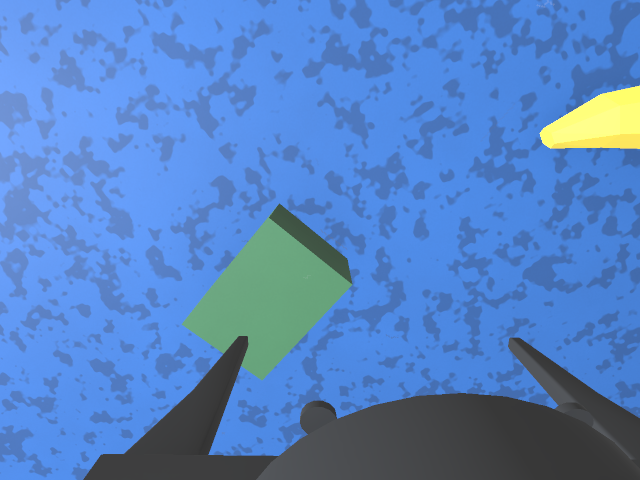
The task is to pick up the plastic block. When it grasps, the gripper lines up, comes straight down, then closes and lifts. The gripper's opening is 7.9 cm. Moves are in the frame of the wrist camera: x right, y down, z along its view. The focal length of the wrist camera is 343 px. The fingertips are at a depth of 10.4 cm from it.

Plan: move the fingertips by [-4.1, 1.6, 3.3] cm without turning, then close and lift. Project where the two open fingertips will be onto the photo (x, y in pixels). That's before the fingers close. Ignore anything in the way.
[162, 355] and [359, 356]

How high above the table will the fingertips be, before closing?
3.6 cm

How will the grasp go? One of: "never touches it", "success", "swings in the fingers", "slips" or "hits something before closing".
never touches it

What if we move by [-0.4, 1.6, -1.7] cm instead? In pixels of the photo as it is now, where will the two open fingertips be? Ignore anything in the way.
[220, 422] and [531, 424]

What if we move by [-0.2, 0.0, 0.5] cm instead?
[246, 335] and [494, 337]
